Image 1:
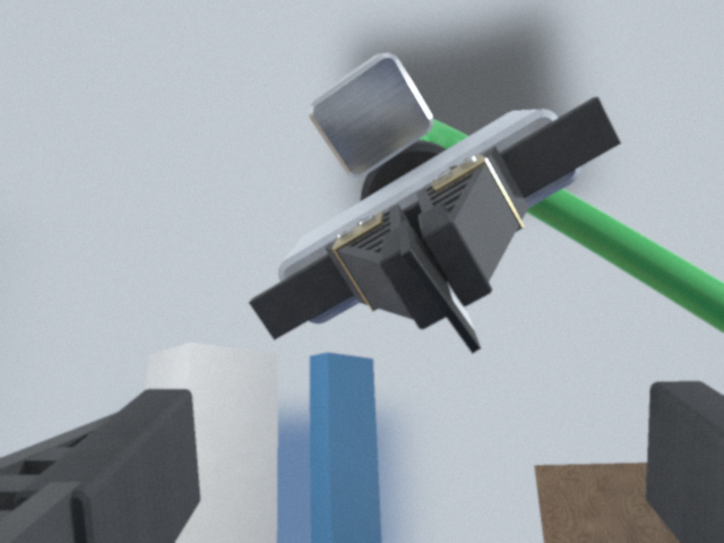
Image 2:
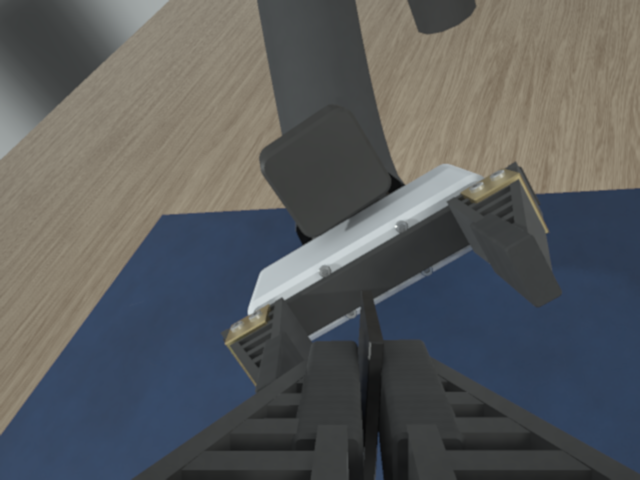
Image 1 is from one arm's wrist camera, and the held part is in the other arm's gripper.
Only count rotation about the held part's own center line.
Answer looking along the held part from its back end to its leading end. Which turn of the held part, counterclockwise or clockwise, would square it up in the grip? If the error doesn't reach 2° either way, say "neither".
Counterclockwise
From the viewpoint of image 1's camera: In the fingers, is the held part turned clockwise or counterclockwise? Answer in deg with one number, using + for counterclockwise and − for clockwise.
4
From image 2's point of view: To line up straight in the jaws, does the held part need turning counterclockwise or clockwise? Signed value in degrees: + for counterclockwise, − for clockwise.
4
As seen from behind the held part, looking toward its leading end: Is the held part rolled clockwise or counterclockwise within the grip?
Clockwise
